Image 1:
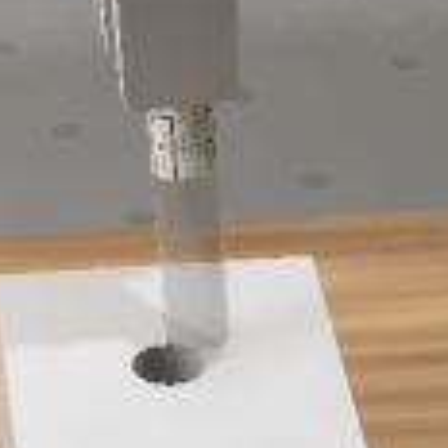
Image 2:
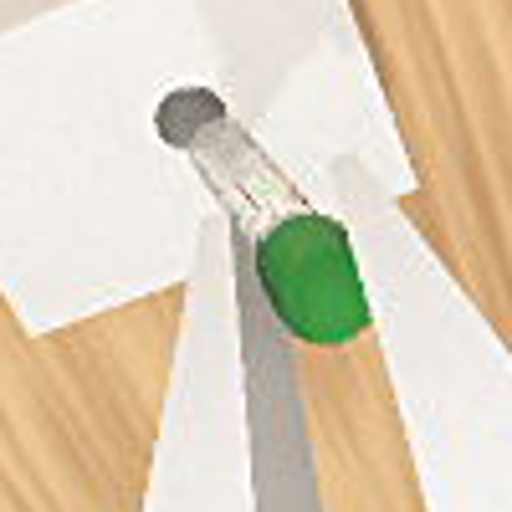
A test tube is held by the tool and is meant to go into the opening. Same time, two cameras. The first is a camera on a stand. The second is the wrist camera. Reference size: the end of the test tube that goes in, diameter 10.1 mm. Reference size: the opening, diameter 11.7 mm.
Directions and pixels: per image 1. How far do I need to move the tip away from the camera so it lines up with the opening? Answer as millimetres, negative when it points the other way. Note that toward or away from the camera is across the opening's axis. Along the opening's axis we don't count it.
-3.0

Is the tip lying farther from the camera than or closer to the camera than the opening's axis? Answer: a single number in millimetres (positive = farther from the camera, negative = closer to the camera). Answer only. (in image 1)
3.0

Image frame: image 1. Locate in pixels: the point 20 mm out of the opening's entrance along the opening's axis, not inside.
x=169, y=255

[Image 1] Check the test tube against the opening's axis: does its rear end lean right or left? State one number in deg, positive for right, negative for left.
-5

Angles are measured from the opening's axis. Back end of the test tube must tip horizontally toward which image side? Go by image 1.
Right

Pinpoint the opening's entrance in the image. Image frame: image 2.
x=191, y=119

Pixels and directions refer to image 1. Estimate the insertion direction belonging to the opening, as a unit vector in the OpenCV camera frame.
[-0.03, 0.89, 0.45]

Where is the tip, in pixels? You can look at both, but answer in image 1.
x=198, y=339

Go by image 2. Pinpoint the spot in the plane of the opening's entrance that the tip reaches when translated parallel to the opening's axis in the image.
x=217, y=139

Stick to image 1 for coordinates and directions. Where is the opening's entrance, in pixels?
x=169, y=364

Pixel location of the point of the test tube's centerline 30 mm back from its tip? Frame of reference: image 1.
x=184, y=159

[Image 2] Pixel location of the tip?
x=218, y=146

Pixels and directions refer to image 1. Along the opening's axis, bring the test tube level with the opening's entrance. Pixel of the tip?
x=198, y=354

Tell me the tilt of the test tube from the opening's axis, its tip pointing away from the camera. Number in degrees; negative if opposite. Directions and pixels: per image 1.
-11

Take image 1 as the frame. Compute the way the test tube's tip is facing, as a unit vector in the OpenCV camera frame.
[0.06, 0.96, 0.27]

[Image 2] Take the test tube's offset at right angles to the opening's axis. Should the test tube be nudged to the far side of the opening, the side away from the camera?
No

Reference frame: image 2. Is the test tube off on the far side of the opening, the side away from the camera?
Yes
